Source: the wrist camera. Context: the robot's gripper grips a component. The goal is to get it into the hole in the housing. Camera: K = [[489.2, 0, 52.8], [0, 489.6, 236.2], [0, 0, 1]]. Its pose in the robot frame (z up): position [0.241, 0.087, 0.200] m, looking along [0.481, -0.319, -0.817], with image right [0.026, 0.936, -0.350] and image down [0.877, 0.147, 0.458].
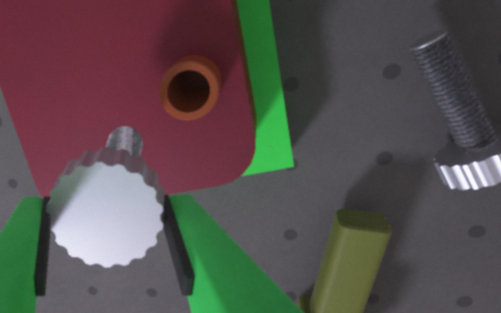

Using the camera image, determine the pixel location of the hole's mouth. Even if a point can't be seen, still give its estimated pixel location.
[188, 91]

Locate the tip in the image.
[125, 142]

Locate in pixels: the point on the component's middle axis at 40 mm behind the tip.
[107, 203]

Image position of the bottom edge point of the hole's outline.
[185, 112]

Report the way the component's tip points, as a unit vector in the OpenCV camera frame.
[0.22, -0.49, 0.84]

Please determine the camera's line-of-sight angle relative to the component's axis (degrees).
19°

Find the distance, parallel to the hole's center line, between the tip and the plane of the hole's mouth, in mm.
Unclear when looking along the axis: about 0 to 9 mm. A side view would settle it.

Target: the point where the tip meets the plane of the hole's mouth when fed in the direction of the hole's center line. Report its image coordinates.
[130, 135]

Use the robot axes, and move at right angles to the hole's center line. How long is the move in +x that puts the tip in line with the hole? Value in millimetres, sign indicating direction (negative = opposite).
-13.4

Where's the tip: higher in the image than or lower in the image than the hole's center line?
lower

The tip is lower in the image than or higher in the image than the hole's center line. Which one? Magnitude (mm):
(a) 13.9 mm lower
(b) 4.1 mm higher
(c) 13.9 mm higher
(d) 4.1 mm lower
a

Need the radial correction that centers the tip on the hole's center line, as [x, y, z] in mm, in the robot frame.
[-13.4, 15.2, 0.0]

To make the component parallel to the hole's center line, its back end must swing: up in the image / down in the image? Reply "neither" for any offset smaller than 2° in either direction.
neither

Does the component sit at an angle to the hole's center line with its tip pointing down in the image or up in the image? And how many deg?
up, 1°

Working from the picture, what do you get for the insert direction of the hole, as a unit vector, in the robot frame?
[0.00, 0.00, -1.00]

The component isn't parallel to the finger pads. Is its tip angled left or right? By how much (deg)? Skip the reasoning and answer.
right, 10°

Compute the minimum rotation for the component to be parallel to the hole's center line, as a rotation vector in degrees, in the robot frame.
[8, -1, 0]

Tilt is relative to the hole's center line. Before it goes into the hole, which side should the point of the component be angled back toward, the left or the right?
It should be angled back toward the right.

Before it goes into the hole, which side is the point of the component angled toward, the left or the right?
It's angled toward the left.
